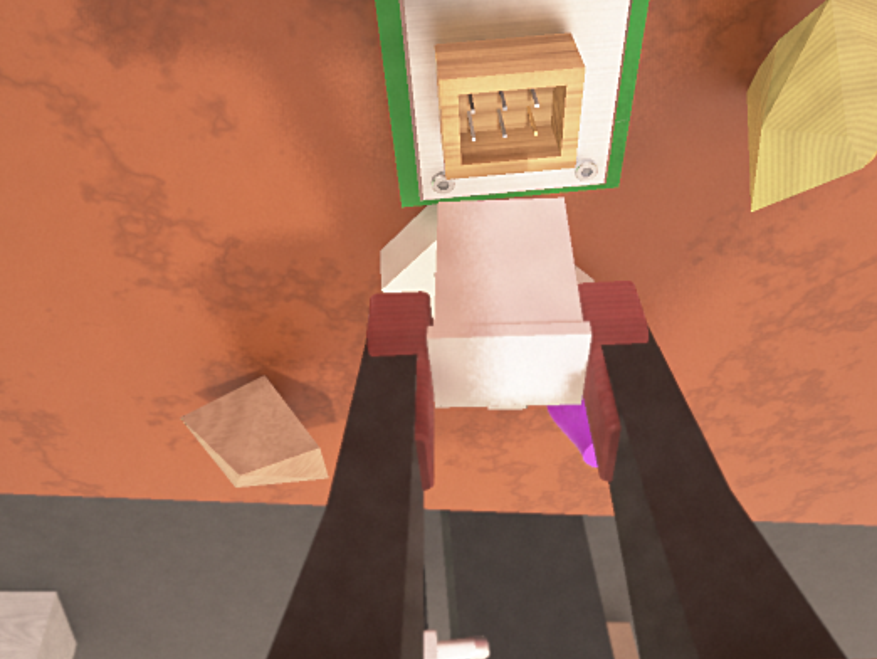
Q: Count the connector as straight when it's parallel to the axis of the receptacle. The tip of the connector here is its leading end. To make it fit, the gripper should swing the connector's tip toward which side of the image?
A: Left
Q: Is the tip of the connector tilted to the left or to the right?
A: The tip is tilted to the right.
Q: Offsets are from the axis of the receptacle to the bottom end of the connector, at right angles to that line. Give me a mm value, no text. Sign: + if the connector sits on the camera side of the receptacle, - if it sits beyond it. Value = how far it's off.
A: 1.7
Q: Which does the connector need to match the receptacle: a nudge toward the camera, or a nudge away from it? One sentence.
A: It needs a nudge away from the camera.
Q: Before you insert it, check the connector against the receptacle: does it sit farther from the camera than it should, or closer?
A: Closer
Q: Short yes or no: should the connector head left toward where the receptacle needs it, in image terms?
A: No
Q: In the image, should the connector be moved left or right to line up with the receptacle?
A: Right
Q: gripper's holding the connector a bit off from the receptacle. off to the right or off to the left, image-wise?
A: to the left
